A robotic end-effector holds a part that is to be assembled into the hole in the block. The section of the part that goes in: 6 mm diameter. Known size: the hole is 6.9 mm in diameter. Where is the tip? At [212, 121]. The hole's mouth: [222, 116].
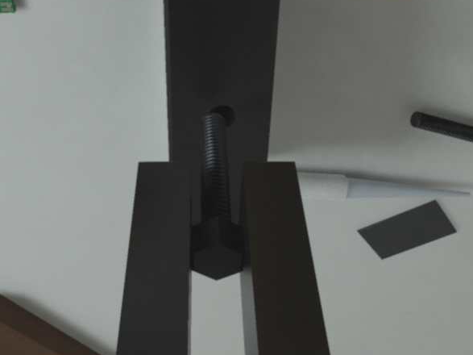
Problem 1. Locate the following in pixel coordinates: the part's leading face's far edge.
[213, 131]
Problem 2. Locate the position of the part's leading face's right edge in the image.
[225, 121]
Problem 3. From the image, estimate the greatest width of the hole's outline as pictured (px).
27 px
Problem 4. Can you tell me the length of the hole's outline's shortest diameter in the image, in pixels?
22 px
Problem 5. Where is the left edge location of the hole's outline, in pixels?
[208, 118]
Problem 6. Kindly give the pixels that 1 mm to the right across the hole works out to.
4.0
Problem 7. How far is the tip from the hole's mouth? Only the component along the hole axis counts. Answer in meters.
0.0067 m
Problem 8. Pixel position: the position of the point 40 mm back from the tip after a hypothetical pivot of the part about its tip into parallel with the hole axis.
[224, 254]
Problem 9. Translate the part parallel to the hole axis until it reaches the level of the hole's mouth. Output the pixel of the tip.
[211, 106]
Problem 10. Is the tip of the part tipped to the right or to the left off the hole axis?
right
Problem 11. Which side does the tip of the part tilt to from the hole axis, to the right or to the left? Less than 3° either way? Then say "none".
none
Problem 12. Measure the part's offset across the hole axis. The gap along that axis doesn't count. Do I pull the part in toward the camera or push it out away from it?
Push it out away from the camera, 3.5 mm.
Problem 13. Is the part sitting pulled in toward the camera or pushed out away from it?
Pulled in toward the camera, 3.5 mm.
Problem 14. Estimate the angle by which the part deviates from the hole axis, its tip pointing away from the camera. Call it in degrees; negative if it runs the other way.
-1
